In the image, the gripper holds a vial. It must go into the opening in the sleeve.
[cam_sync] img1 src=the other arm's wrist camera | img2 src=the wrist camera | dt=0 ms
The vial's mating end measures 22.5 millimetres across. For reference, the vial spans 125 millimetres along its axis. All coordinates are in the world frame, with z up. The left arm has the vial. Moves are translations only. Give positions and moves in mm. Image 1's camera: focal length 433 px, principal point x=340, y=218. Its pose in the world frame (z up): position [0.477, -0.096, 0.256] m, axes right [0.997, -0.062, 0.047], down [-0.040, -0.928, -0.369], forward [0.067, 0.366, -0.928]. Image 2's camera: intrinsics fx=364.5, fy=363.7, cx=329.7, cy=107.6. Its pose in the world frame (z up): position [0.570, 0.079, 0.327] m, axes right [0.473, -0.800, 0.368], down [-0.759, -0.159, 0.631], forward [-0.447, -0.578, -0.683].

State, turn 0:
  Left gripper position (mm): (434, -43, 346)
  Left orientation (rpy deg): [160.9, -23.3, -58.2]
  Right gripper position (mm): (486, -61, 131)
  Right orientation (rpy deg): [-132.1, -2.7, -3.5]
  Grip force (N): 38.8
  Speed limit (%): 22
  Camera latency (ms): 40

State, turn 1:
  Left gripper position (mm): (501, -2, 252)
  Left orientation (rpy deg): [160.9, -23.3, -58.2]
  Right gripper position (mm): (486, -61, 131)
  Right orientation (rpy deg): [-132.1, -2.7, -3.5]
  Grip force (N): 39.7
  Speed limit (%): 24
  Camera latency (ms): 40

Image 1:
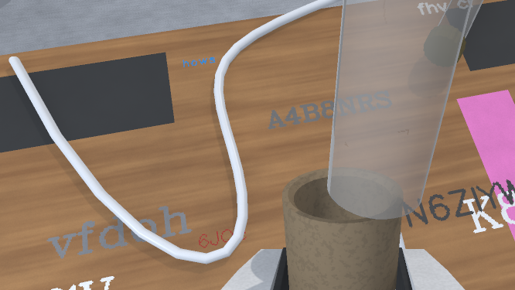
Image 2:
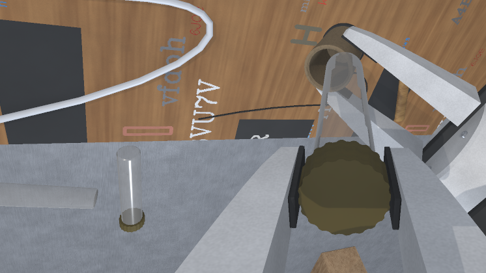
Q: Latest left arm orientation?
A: [160.9, -23.3, -58.2]
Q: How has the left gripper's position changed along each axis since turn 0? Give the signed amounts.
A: (67, 41, -94)
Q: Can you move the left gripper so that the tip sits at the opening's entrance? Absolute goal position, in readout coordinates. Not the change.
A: (494, 2, 244)
